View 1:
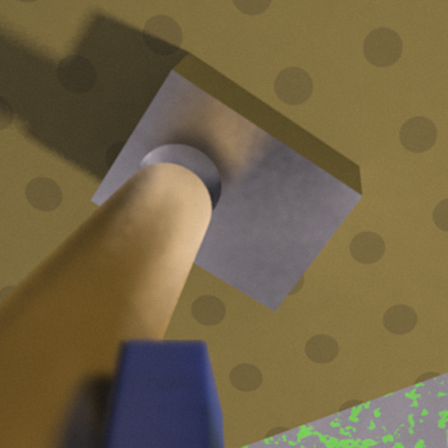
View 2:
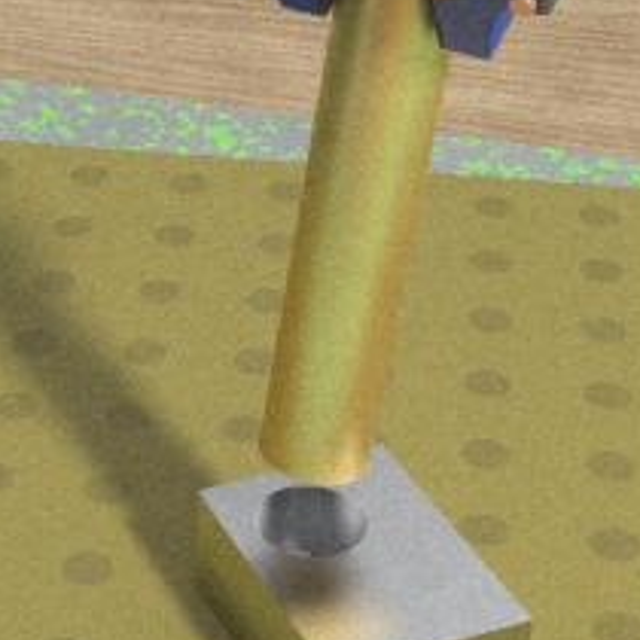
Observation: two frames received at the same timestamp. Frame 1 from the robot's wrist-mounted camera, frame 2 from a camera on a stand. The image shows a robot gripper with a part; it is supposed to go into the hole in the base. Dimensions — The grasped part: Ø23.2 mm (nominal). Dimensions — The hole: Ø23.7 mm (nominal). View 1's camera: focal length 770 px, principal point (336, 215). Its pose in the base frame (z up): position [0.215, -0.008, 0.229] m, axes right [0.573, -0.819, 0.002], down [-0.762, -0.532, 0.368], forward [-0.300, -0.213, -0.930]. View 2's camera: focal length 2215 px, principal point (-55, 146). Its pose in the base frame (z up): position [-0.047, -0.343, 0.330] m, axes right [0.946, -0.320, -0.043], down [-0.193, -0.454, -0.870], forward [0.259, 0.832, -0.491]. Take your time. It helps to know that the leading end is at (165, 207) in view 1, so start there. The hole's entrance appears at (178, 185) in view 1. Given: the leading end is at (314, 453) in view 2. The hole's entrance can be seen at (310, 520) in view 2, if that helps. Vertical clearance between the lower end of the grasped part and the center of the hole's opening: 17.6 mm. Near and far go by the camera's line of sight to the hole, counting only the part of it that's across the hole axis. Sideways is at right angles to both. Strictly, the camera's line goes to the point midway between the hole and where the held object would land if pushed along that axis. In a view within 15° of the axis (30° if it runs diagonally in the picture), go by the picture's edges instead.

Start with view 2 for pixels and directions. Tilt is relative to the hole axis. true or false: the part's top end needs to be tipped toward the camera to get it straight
true

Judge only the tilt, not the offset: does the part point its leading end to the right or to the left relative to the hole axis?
Left
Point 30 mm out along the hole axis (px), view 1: (155, 226)
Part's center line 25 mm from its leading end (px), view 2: (333, 349)
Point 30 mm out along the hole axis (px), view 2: (316, 405)
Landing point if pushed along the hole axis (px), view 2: (311, 520)
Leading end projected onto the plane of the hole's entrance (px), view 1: (178, 184)

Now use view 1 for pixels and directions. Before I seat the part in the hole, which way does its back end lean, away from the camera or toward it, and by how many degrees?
Toward the camera, by 8 degrees.

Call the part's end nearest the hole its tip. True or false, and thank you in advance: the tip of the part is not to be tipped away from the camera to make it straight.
True
